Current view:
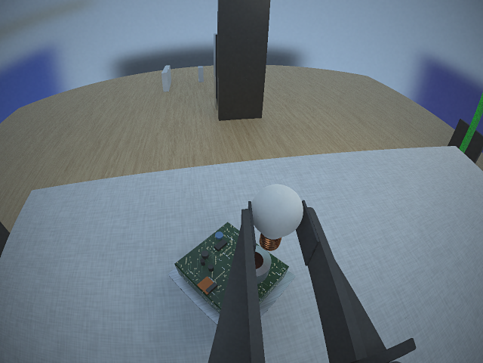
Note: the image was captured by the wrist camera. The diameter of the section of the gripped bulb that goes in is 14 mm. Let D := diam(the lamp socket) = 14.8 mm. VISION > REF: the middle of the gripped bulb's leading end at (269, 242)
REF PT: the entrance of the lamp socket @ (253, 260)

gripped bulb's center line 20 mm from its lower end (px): (273, 223)
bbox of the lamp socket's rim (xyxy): [242, 251, 263, 269]
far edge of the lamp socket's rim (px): (255, 251)
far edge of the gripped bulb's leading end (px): (270, 234)
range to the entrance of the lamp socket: 15.7 cm
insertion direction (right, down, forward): [-0.03, 0.75, 0.66]
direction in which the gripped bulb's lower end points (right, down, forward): [-0.03, 0.76, 0.65]
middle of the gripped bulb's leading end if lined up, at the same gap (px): (254, 248)
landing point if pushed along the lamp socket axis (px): (266, 255)
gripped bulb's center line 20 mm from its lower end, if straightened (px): (273, 224)
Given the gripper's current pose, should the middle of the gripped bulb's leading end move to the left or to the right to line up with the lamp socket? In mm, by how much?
9 mm left
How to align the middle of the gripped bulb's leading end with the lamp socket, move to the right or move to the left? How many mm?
9 mm left
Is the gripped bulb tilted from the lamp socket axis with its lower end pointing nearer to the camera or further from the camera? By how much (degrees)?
0°
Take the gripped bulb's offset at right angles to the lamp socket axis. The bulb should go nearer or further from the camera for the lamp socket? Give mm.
Nearer, 6 mm.
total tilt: 0°
